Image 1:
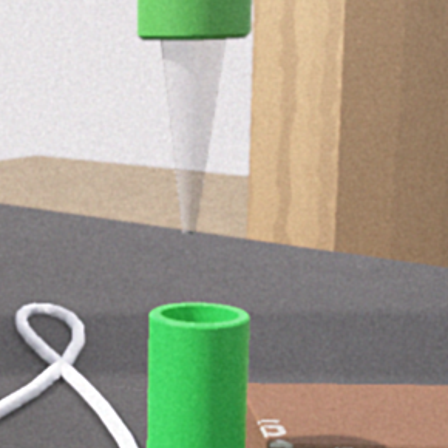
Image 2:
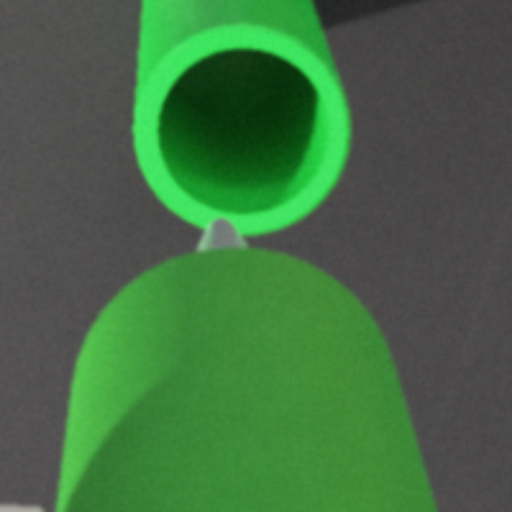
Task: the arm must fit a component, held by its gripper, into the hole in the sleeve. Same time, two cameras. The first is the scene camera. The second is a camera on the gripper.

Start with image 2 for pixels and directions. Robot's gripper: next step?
Shift the component 2 mm to the right and 4 mm toward the top of the picture. Then slide it straight in.
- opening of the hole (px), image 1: x=199, y=314
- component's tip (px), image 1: x=189, y=232
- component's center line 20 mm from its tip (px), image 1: x=191, y=124
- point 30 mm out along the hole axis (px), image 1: x=203, y=156
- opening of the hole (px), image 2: x=242, y=131
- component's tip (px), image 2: x=221, y=232
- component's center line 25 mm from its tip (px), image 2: x=230, y=341
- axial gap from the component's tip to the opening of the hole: 16 mm
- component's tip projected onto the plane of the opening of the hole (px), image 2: x=216, y=176
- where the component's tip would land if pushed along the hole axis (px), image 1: x=187, y=318
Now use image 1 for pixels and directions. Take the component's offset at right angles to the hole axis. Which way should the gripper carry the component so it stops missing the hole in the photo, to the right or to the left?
It should carry it to the right.
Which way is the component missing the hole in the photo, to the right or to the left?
It's missing it to the left.
